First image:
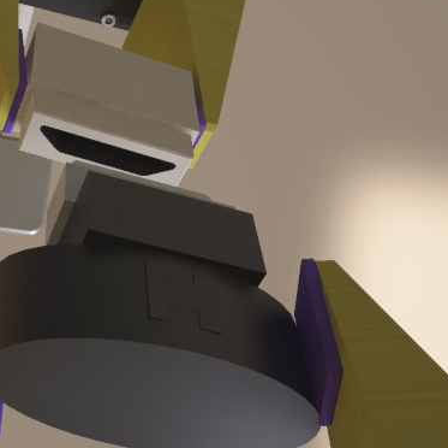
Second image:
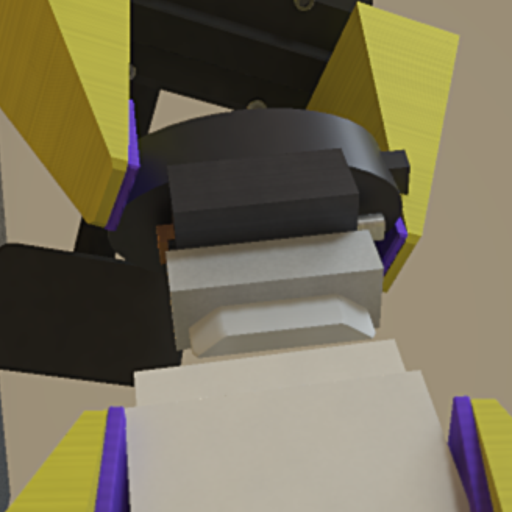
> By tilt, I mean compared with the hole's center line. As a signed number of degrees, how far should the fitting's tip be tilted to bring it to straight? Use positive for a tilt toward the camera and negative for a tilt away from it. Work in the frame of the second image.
-3°

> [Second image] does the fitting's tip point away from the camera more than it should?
no

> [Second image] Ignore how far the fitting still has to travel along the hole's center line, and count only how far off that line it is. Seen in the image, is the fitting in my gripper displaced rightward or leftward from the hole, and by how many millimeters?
Rightward, 4.2 mm

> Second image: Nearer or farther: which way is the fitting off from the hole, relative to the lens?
Farther

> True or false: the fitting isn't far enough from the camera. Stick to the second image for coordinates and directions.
False
